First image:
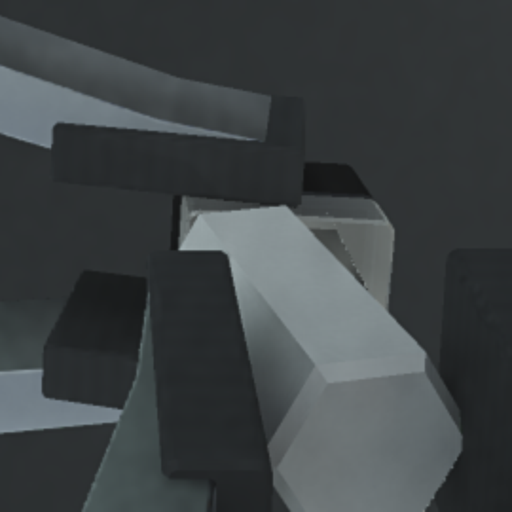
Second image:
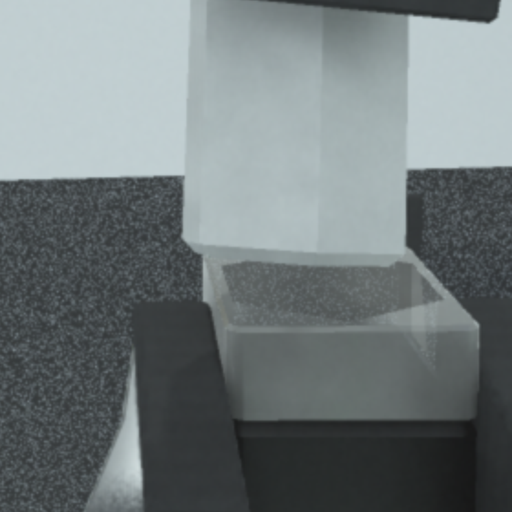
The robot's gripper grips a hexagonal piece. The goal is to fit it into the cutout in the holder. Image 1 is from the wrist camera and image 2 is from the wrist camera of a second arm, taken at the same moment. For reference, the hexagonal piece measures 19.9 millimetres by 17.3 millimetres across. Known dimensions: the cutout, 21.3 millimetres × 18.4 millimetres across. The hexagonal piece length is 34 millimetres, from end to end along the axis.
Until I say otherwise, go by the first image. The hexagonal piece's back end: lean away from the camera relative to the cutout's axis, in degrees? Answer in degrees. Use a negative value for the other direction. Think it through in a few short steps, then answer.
Tip at (238, 276)
30 mm back along its center line: (352, 427)
If it were straight, that would be at (275, 406)
The difference has a component of 45.7 px away from the camera
At about 10.52 px/mm, that's 45.7 / 10.52 = 4.3 mm
Its back end leans asin(4.3 / 30) = 8° that way, so its tip points toward the camera
Final answer: +8
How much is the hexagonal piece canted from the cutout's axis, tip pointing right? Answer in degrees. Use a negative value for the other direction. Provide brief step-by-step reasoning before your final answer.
Tip at (238, 276)
30 mm back along its center line: (352, 427)
If it were straight, that would be at (275, 406)
The difference has a component of 66.6 px right
At about 11.31 px/mm, that's 66.6 / 11.31 = 5.9 mm
Its back end leans asin(5.9 / 30) = 11° that way, so its tip points left
Final answer: -11
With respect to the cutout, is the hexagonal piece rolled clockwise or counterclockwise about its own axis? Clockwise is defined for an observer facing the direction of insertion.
counterclockwise
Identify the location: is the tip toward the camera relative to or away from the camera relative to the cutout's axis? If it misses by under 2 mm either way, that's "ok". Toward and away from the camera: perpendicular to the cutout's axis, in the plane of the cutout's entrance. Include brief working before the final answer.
The first image: tip at (238, 276), cutout at (284, 302)
The second image: tip at (287, 258), cutout at (326, 281)
Let g be the gap along the axis, d the offset away from the first image's camera, and s the offset to the right in the first image
s ≈ -4.1 mm
In the first image it looks -4.2 mm out along the axis: 0.41 g + 0.91 d + 0.03 s = -4.2
In the second image it looks 1.8 mm out along the axis: 0.95 g + 0.16 d + 0.26 s = 1.8
Solving: g = 4.1 mm, d = -6.3 mm
Final answer: toward
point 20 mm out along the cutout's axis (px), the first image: (314, 383)
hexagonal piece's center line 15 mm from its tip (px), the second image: (292, 88)
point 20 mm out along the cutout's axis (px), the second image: (326, 69)
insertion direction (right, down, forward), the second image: [0.03, 0.99, 0.14]
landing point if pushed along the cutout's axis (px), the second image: (288, 304)
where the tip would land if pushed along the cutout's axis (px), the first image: (234, 262)
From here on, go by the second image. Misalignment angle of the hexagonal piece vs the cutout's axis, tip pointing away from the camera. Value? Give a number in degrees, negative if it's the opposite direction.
-14
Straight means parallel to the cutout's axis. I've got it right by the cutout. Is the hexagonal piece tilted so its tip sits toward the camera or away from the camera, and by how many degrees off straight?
Tip toward the camera, 14°
